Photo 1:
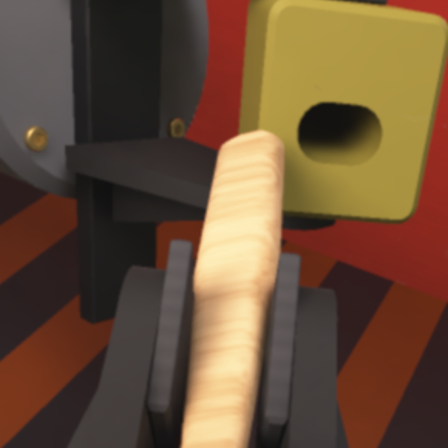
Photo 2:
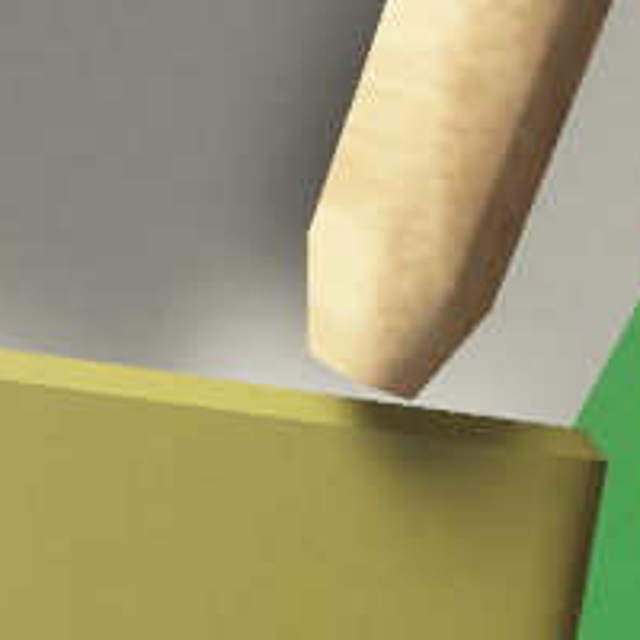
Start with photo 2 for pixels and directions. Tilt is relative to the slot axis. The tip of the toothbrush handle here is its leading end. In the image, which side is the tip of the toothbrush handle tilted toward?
Left
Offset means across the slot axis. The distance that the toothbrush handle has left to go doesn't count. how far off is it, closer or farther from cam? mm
closer, 13.0 mm
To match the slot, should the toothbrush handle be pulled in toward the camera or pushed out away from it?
Pushed out
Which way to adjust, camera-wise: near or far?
Far.
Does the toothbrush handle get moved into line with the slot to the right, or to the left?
left
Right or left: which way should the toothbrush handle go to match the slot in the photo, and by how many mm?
Left, 2.7 mm
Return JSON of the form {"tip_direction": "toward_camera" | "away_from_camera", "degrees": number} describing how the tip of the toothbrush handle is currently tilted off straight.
{"tip_direction": "away_from_camera", "degrees": 6}
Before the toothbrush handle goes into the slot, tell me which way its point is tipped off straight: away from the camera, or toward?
Away
